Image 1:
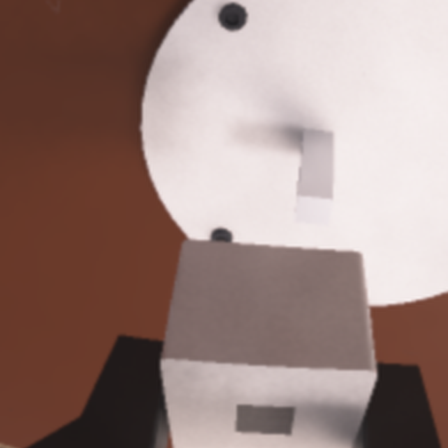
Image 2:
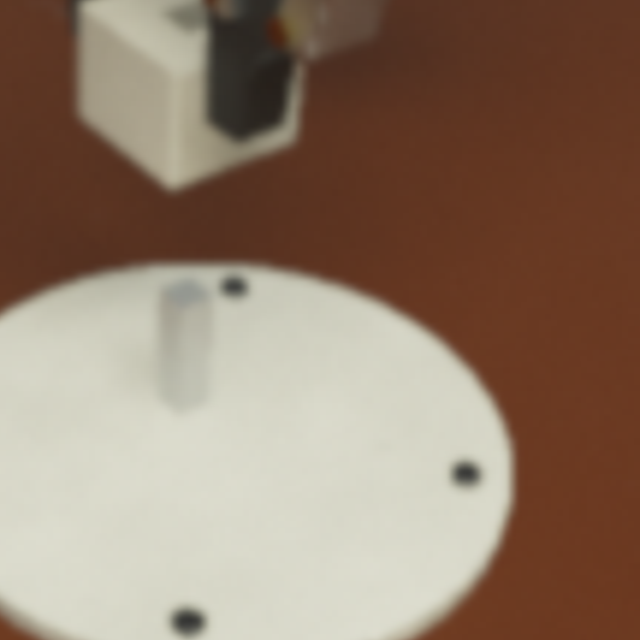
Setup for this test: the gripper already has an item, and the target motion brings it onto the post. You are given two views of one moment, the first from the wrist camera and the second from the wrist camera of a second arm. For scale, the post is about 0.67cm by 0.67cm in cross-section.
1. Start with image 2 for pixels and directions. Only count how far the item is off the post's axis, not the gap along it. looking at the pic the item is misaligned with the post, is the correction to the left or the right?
to the right

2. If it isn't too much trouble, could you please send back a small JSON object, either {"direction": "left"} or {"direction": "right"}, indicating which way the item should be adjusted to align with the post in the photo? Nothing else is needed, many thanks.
{"direction": "right"}

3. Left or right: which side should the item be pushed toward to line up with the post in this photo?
right

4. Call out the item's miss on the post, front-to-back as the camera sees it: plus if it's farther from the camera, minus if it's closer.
+8 mm

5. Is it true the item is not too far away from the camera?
No

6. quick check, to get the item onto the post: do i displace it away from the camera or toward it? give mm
toward the camera, 8 mm

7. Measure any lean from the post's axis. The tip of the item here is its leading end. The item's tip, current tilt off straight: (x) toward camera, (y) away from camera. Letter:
y
